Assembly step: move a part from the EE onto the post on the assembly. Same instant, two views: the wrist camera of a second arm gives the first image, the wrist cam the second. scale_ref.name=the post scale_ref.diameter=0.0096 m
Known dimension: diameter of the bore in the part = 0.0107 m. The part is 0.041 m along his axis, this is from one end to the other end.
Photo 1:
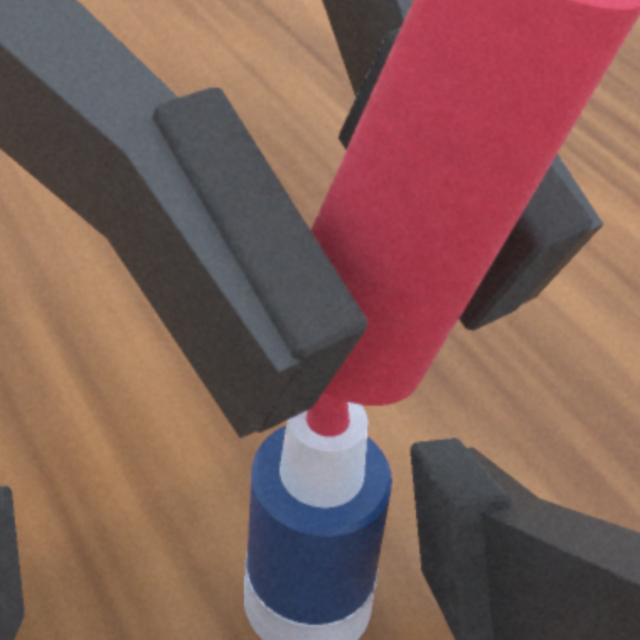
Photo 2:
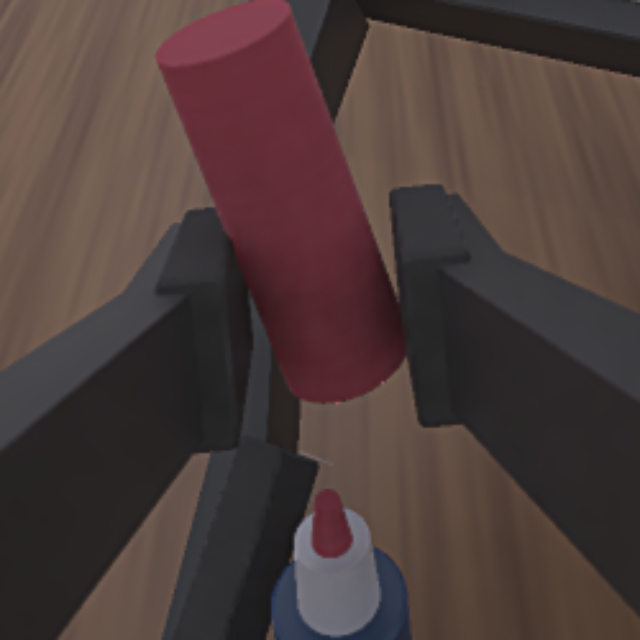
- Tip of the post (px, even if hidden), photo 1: (332,381)
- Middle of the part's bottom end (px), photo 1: (347,343)
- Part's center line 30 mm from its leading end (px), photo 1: (485,78)
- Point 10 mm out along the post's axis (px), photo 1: (339,314)
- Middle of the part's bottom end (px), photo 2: (349,358)
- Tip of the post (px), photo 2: (327,500)
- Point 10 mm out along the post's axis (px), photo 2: (318,431)
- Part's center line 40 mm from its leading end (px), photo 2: (226,39)
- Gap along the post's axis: 14 mm
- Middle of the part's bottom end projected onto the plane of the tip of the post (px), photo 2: (358,450)
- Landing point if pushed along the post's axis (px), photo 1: (336,439)
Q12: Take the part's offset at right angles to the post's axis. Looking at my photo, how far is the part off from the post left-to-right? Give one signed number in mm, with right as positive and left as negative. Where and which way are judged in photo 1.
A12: +1 mm
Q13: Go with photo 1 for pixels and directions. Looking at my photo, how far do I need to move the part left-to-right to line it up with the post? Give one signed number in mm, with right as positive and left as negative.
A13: -1 mm
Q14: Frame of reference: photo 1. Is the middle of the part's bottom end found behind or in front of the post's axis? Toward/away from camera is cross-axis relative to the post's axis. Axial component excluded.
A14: In front
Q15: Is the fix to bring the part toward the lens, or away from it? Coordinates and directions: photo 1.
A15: Away from the lens, 7 mm.
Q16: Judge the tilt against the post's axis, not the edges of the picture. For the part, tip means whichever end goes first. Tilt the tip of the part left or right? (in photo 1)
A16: Right
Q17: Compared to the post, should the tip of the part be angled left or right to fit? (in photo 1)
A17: Right.
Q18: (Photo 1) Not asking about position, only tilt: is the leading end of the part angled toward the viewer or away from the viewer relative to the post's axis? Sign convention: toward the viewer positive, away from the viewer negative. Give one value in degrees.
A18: 3
